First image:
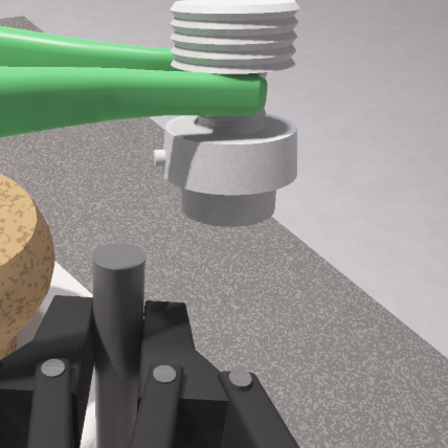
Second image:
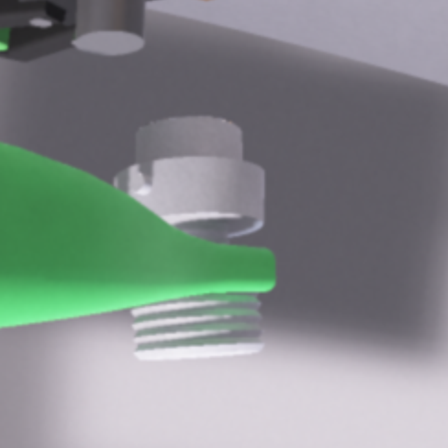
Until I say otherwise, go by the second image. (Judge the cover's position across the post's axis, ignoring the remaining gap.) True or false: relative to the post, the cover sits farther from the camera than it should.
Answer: True
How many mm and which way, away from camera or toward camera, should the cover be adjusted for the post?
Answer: 19 mm toward the camera.
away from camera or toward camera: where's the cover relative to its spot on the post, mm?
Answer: away from camera, 19 mm
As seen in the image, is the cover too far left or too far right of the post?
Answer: Too far right
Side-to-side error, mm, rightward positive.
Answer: 14 mm
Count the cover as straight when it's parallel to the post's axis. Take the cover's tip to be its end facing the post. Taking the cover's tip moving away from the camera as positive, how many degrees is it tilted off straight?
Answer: 5°
